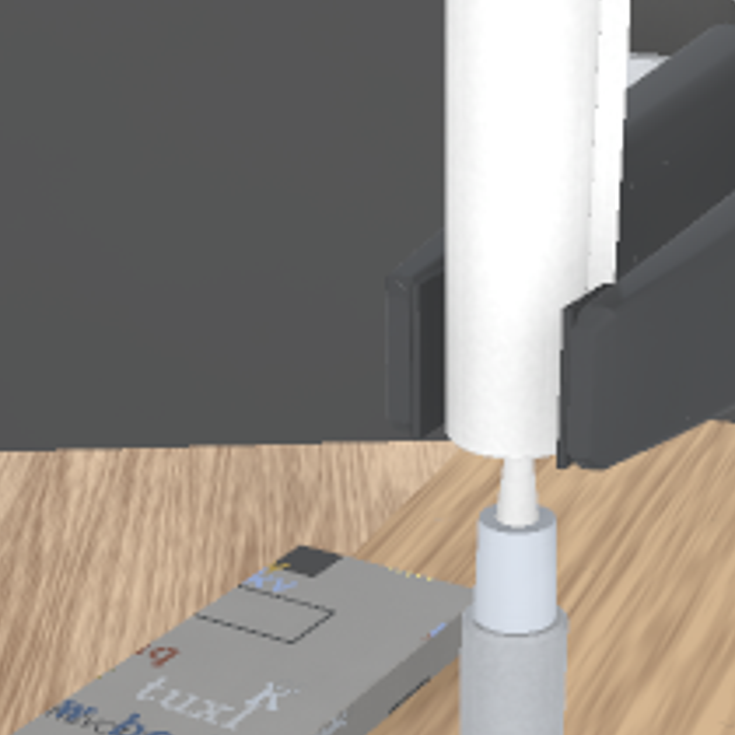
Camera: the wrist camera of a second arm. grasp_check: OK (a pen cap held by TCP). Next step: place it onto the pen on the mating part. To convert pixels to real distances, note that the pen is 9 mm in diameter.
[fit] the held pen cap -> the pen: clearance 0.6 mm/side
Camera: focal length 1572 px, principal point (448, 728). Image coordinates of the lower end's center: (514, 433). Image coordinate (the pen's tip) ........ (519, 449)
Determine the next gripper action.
Move the pen cap 0.5 mm right and 2.2 mm to the far side. Then slide it straight on.
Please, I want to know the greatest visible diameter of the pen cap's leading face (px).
134
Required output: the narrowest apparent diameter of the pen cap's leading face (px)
51
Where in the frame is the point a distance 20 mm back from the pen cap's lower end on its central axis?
(519, 230)
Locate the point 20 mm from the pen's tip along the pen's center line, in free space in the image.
(524, 250)
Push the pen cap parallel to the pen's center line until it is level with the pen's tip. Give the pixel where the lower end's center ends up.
(513, 457)
